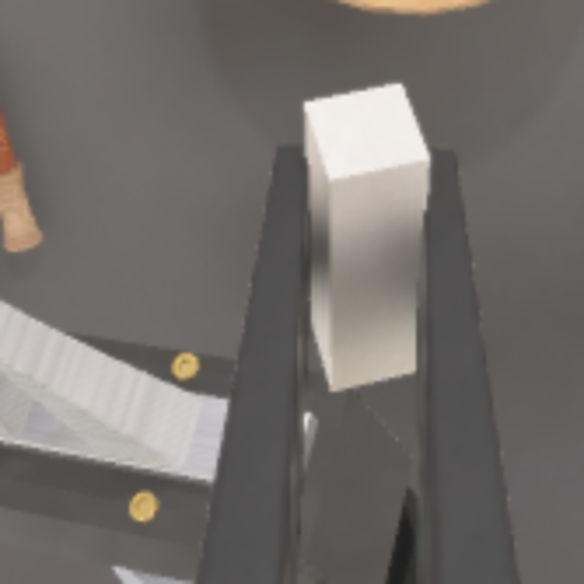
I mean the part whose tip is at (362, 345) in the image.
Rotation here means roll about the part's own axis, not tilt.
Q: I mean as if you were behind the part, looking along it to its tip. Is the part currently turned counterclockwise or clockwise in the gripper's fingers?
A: counterclockwise
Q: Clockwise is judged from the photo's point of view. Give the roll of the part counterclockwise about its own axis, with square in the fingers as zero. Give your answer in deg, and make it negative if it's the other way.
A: +16
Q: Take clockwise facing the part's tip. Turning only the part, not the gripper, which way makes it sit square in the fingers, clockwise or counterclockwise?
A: counterclockwise
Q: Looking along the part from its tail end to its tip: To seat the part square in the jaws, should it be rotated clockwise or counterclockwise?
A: clockwise
